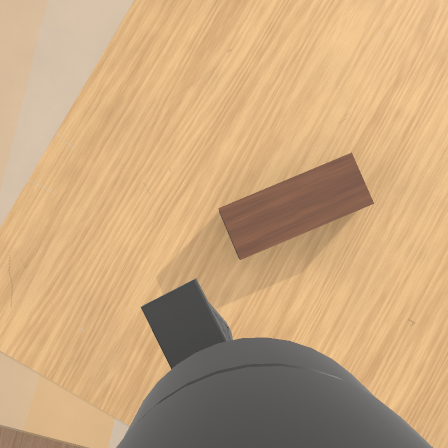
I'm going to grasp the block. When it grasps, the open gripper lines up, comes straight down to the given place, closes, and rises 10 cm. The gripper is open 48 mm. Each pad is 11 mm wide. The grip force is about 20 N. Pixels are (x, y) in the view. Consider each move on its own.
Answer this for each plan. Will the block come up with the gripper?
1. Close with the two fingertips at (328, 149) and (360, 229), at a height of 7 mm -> Yes.
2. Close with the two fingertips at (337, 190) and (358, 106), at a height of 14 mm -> No.
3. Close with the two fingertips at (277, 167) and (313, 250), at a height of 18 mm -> Yes.
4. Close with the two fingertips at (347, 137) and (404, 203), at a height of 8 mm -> No.
